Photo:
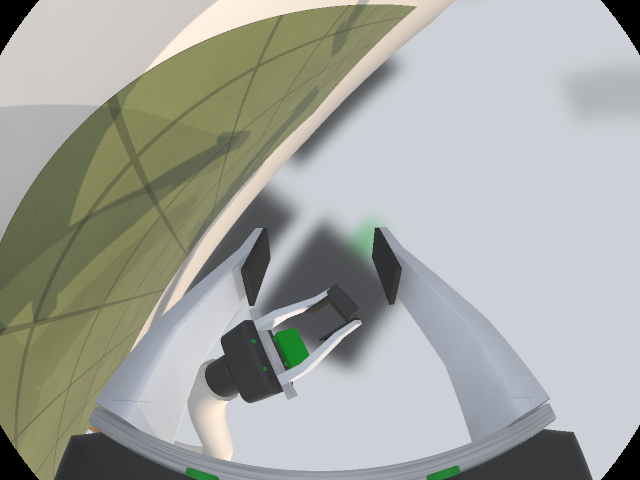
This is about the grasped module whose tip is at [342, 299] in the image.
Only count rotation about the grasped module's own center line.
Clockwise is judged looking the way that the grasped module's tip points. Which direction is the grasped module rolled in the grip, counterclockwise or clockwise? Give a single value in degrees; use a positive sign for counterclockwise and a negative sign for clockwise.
-12

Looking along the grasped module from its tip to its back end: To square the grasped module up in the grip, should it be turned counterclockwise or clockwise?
Clockwise

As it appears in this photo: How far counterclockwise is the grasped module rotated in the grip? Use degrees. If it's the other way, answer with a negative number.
+12

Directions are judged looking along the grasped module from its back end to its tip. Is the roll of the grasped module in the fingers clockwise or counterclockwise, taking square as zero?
Clockwise
